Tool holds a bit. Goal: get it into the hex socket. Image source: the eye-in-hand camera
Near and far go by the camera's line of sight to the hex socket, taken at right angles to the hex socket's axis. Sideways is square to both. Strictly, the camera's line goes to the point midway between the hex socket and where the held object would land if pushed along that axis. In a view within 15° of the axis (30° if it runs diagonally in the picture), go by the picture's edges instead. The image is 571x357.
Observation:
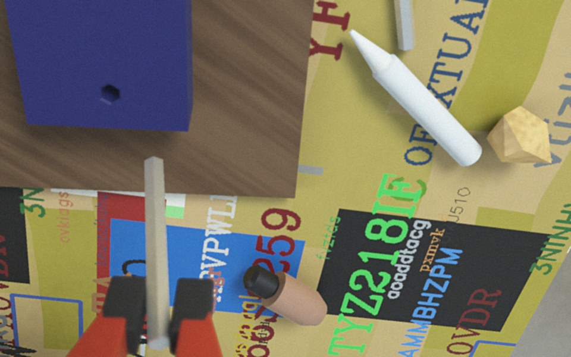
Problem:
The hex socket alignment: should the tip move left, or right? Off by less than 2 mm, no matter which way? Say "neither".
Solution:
left

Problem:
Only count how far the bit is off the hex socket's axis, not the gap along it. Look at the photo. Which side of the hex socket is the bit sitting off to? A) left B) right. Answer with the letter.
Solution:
B

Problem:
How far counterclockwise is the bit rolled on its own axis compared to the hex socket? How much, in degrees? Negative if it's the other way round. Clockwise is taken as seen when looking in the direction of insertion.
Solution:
0

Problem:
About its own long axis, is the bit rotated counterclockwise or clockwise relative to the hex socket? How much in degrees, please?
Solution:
0°

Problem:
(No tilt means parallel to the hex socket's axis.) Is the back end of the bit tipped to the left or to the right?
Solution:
right

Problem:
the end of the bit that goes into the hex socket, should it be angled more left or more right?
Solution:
right

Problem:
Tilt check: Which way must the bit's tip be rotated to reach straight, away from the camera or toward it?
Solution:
The tip must be rotated 7° away from the camera.

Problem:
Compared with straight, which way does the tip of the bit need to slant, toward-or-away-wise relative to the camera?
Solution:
Away from the camera

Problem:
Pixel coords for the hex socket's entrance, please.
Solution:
(109, 94)

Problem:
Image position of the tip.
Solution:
(153, 162)

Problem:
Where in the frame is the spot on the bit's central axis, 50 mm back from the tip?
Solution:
(158, 307)

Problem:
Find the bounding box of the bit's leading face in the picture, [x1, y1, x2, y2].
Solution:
[144, 155, 163, 169]

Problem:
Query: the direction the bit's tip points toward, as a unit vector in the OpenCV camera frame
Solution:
[-0.16, -0.72, 0.68]

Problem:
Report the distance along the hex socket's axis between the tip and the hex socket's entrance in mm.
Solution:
32 mm

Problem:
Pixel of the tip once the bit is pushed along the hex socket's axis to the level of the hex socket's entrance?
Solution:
(167, 109)

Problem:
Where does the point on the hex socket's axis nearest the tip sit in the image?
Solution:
(88, 146)

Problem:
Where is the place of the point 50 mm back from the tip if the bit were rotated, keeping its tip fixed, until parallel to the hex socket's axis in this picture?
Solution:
(123, 283)

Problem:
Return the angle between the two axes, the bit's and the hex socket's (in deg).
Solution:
14°
